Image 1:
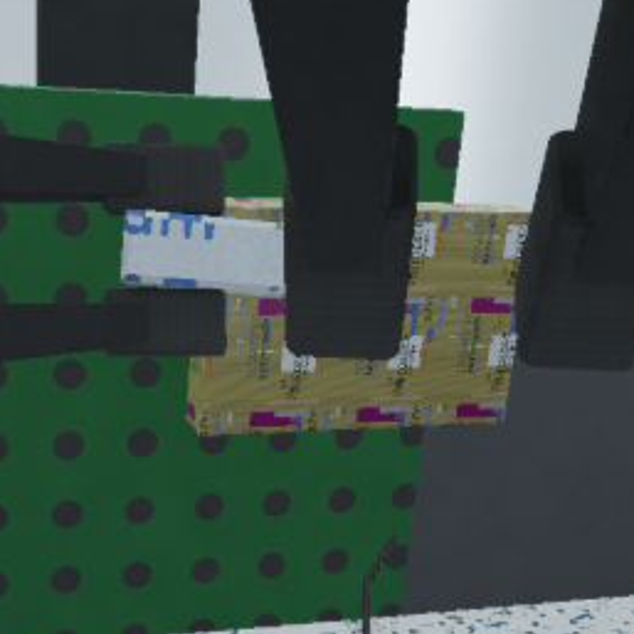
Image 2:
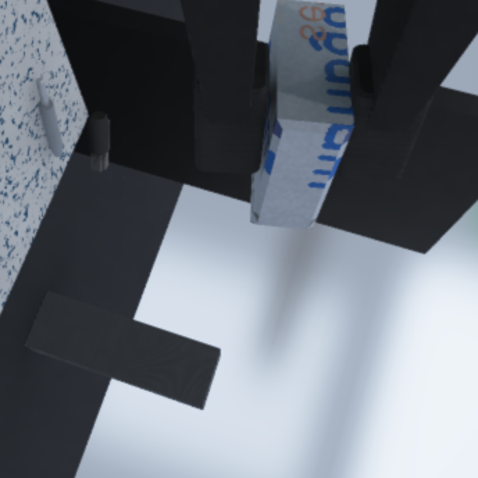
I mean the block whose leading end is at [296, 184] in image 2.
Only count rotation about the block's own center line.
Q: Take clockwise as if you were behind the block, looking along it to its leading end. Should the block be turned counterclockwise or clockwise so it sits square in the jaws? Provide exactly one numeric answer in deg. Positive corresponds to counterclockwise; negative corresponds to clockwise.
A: -5
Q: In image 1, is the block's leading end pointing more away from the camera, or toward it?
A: Toward
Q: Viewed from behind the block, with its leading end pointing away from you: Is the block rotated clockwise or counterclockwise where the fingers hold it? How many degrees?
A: Counterclockwise, 5 degrees
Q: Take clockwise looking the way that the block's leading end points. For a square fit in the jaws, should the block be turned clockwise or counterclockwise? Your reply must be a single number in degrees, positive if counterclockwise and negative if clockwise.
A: -5
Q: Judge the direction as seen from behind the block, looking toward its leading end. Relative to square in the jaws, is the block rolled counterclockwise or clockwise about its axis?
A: Counterclockwise
